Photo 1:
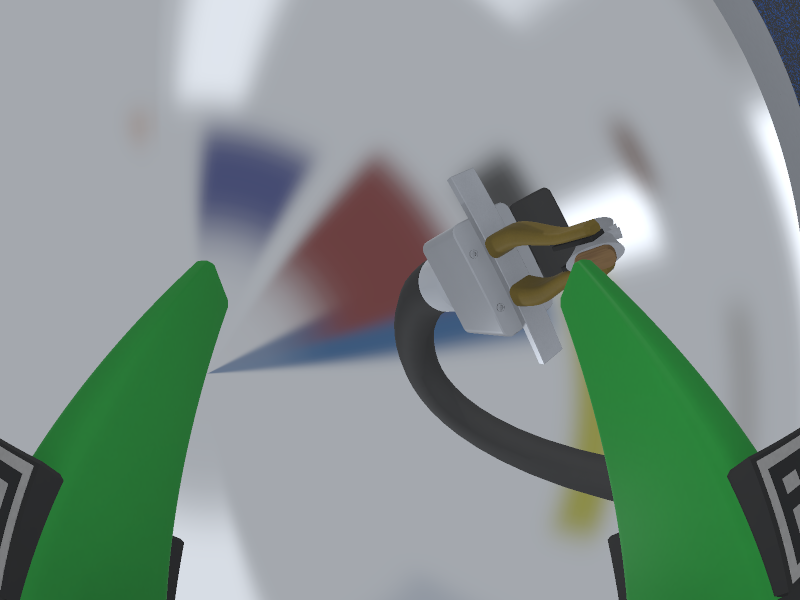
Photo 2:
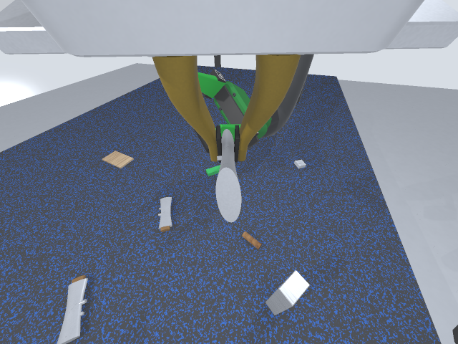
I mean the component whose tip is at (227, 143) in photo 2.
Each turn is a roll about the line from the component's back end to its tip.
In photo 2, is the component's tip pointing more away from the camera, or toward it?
away
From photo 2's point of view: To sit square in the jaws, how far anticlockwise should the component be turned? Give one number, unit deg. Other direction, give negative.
-4
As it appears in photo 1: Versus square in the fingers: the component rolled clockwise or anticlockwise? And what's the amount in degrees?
4° clockwise
